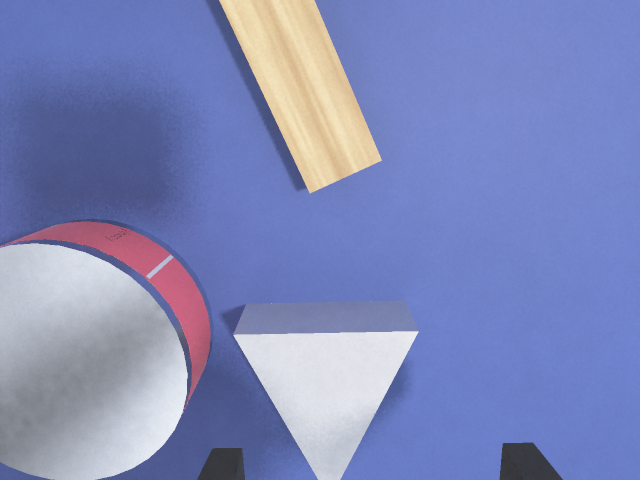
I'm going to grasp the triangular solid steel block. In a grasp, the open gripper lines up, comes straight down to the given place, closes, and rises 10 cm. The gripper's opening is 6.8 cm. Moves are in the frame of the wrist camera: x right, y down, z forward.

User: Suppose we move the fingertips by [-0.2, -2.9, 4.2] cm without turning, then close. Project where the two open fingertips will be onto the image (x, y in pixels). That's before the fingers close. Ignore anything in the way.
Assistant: [257, 332] and [447, 328]

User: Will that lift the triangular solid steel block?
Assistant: No.

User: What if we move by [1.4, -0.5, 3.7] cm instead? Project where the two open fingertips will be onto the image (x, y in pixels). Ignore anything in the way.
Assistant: [302, 404] and [499, 400]

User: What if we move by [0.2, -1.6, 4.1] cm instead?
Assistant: [270, 367] and [461, 363]
